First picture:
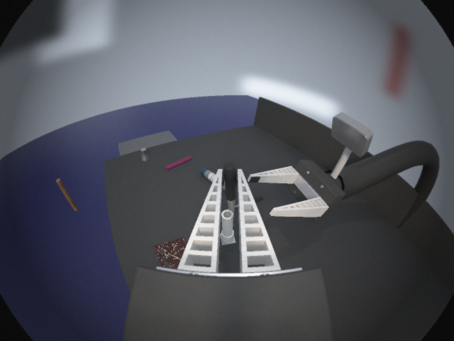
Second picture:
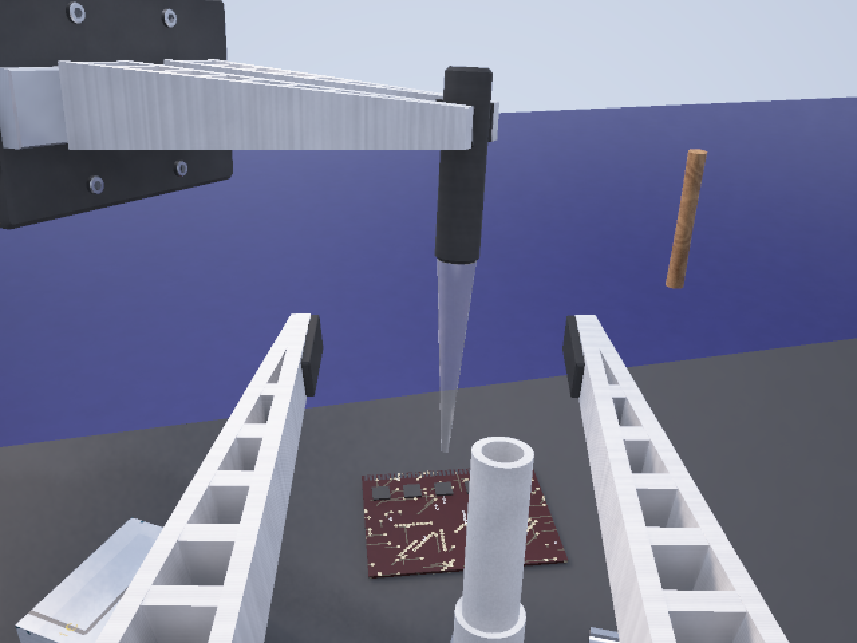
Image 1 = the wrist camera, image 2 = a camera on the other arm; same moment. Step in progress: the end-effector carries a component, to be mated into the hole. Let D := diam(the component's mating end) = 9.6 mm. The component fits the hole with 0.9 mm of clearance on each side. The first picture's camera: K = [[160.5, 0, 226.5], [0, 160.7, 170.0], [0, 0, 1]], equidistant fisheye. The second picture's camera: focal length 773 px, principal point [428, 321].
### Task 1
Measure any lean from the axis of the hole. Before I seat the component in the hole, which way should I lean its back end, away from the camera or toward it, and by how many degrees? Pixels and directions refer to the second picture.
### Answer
Toward the camera, by 2 degrees.
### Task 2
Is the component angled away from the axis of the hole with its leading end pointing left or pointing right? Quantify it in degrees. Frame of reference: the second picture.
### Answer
left, 1°
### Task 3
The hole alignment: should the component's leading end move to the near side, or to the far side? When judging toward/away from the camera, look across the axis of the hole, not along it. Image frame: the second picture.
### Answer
far side
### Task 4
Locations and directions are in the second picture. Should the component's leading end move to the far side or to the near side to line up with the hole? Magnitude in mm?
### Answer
far side, 2.3 mm
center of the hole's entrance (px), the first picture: [227, 214]
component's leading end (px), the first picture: [232, 222]
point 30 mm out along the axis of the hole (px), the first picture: [227, 200]
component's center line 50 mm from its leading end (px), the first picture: [231, 198]
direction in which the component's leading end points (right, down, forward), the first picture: [0.05, 0.77, 0.63]
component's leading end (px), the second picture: [444, 451]
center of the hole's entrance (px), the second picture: [502, 451]
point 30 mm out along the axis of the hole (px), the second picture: [510, 347]
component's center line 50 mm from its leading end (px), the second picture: [456, 267]
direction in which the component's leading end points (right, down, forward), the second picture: [-0.05, 0.95, 0.30]
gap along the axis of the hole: 0.2 mm
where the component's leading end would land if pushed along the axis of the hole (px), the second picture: [444, 451]
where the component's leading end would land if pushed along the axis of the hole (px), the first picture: [232, 222]
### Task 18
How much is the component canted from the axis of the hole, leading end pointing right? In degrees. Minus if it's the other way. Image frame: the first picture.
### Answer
+2
